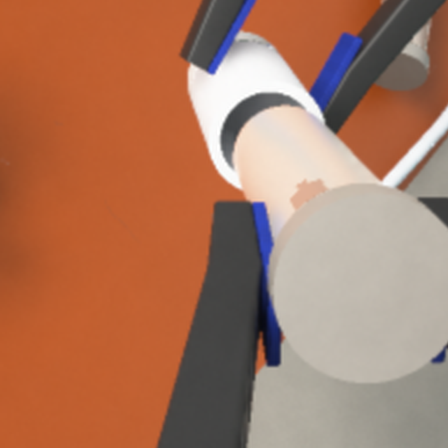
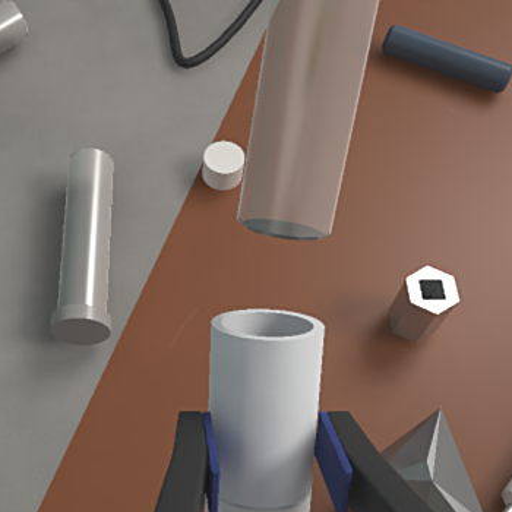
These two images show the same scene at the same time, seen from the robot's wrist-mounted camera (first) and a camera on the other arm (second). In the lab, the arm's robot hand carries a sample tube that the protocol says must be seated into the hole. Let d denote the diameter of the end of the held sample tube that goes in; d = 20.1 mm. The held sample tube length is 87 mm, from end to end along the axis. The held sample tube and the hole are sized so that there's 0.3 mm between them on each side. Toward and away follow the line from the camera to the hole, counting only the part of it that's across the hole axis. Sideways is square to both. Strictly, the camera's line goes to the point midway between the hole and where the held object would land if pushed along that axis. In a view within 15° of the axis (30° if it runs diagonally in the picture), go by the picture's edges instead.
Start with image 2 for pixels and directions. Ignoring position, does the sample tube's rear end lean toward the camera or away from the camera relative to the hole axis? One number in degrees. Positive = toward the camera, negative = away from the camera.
4
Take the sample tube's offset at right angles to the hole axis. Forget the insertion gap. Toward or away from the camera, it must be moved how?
Away from the camera
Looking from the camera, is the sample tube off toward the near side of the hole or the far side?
Near side
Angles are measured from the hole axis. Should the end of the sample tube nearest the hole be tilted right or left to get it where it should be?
right
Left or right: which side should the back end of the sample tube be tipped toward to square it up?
Left
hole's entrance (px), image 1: (267, 138)
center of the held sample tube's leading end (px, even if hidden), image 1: (284, 155)
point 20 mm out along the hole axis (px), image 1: (283, 167)
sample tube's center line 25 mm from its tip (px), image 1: (301, 182)
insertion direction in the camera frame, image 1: [-0.10, -0.27, 0.96]
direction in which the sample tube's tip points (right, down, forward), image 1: [-0.05, -0.15, 0.99]
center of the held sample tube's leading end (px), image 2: (282, 229)
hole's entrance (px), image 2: (267, 323)
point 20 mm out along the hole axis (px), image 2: (272, 235)
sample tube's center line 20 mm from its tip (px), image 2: (300, 133)
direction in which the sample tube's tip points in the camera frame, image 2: [-0.12, 0.92, 0.38]
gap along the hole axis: 22 mm
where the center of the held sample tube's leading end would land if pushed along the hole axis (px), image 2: (276, 326)
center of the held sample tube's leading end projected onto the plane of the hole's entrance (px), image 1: (266, 124)
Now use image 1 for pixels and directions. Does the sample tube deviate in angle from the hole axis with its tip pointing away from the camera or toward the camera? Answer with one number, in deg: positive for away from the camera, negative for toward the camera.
8
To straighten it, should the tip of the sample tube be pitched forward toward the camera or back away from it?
The tip should be pitched forward toward the camera.
